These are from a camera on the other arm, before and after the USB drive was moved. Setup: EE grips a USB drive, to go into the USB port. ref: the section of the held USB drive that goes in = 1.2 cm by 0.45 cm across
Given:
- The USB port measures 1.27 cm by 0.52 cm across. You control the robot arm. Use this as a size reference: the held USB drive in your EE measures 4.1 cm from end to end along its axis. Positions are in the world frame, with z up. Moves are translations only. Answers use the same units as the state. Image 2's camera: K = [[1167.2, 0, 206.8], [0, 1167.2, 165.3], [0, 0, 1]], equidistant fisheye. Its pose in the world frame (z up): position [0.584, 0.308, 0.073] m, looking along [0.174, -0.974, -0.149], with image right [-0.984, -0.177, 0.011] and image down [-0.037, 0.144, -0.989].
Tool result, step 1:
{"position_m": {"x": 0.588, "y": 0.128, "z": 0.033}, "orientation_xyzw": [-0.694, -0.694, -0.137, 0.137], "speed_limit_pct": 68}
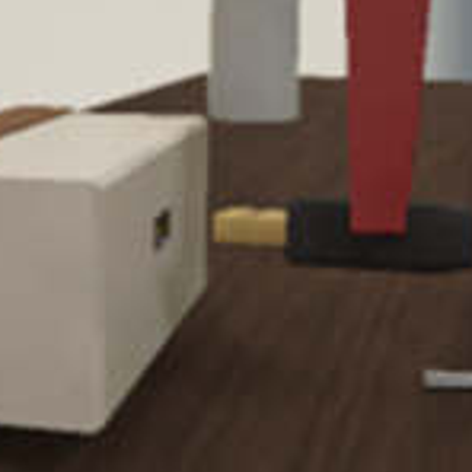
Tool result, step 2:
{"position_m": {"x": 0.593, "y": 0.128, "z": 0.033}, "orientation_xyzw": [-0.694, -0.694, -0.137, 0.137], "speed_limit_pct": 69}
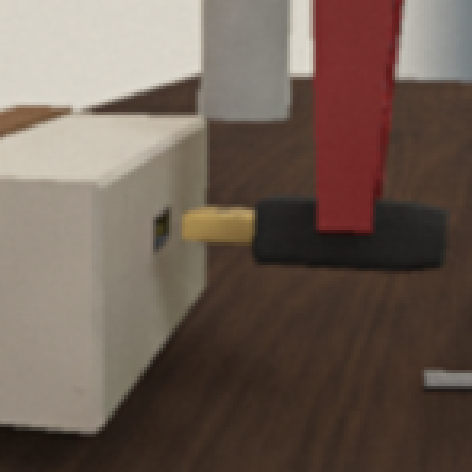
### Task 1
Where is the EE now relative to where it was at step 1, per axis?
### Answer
{"x": 0.005, "y": 0.000, "z": 0.000}
